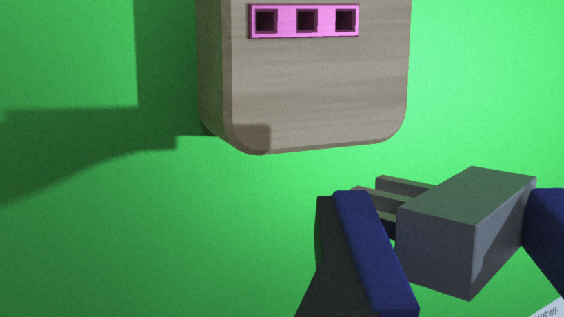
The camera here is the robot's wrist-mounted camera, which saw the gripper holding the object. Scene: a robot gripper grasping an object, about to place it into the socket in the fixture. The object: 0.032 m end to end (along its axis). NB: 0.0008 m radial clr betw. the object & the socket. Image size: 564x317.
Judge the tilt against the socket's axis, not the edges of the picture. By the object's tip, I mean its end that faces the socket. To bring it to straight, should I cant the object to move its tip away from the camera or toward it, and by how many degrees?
Tip away from the camera, 28°

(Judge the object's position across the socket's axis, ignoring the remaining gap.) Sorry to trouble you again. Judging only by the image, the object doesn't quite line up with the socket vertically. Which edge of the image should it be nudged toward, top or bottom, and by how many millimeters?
Top, 38.4 mm
